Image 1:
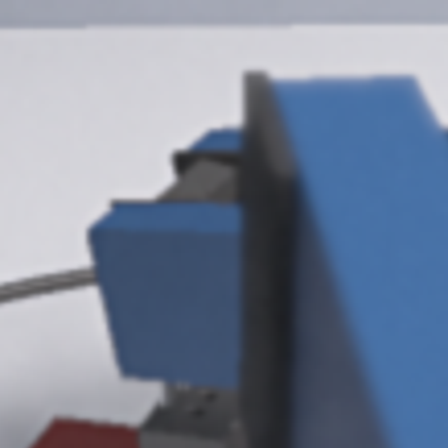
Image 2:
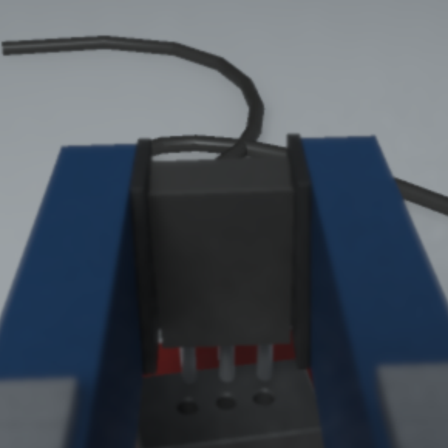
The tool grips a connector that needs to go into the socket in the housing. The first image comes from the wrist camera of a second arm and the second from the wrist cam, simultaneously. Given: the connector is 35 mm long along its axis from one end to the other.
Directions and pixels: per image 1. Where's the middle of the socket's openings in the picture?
(206, 395)
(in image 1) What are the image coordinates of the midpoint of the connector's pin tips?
(182, 386)
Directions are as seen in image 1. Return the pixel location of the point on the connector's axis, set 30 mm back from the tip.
(191, 215)
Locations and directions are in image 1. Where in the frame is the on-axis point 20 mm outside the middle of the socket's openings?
(197, 275)
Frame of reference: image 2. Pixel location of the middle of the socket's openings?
(225, 401)
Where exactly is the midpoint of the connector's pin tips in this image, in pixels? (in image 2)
(227, 376)
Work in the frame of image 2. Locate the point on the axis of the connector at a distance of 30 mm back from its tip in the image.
(221, 208)
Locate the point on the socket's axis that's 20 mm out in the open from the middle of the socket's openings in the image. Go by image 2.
(228, 277)
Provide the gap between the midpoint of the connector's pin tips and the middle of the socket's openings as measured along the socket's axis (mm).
0.5 mm
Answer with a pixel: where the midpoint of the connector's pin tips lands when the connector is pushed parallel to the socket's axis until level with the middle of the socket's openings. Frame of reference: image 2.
(227, 379)
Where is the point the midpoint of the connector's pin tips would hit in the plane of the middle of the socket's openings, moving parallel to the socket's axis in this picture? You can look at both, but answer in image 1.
(183, 389)
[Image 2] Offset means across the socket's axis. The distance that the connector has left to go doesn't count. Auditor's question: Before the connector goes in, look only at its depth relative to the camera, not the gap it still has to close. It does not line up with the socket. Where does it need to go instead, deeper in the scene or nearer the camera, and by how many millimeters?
Nearer the camera, 4.3 mm
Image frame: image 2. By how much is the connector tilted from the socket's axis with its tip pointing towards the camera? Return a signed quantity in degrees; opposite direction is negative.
-9
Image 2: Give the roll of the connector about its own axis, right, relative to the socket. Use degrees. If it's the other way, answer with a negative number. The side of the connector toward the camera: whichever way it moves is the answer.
-9
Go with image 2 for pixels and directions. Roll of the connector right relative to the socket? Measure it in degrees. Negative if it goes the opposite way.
-9
